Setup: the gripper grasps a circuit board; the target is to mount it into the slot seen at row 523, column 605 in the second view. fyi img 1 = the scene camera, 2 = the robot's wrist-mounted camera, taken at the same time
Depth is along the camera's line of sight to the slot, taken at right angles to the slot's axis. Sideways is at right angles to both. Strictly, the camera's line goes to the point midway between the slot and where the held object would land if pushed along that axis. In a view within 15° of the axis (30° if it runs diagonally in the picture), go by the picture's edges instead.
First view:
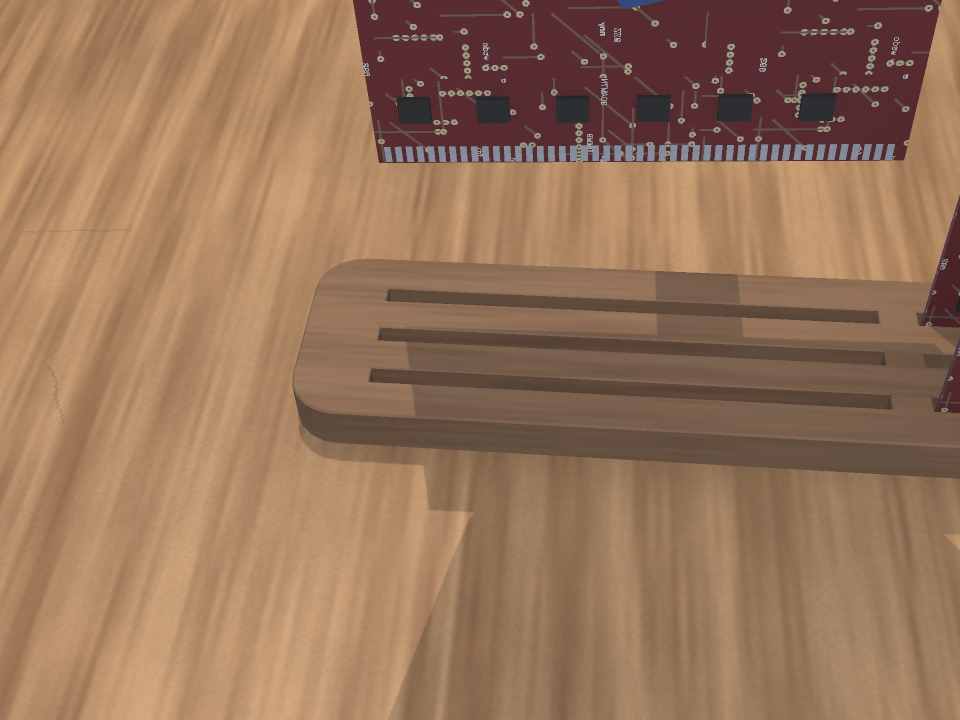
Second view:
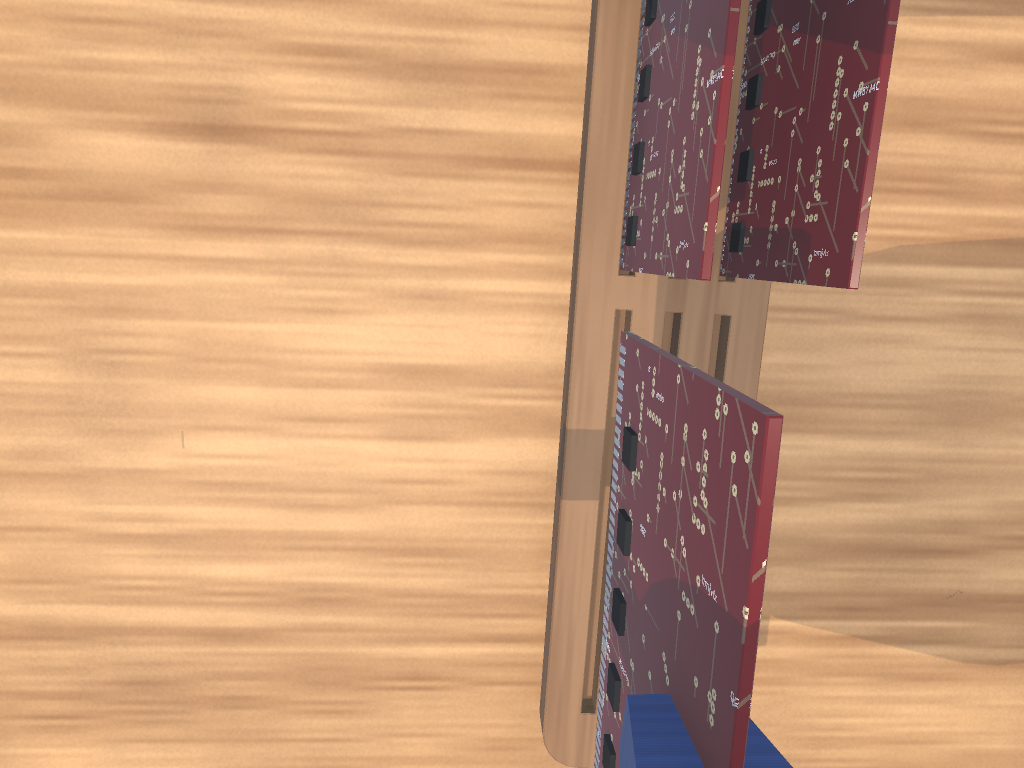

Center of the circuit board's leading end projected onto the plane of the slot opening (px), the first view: [628, 286]
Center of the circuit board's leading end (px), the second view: [609, 588]
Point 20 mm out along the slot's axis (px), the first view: [633, 229]

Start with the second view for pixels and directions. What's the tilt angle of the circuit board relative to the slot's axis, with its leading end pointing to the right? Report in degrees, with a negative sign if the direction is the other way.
-1
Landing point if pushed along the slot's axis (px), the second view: [582, 523]
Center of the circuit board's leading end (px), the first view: [636, 159]
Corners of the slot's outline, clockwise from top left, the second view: [615, 312], [631, 313], [595, 711], [581, 711]
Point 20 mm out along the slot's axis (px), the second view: [623, 560]
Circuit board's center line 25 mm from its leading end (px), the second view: [645, 670]
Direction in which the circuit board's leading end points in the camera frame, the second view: [-0.08, -0.21, 0.97]
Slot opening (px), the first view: [628, 305]
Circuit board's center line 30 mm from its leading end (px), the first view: [641, 18]
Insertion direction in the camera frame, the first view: [0.04, 0.68, 0.73]

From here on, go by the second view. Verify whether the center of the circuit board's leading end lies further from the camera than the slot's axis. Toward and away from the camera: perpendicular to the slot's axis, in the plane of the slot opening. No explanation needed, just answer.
No

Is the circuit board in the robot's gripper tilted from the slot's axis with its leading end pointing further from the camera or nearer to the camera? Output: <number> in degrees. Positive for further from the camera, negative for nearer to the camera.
-2

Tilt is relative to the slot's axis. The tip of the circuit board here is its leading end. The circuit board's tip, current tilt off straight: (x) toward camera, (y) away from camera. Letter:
x

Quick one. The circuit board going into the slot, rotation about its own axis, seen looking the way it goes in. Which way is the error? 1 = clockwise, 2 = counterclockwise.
2

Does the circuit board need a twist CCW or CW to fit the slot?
It needs a 2° twist CW.
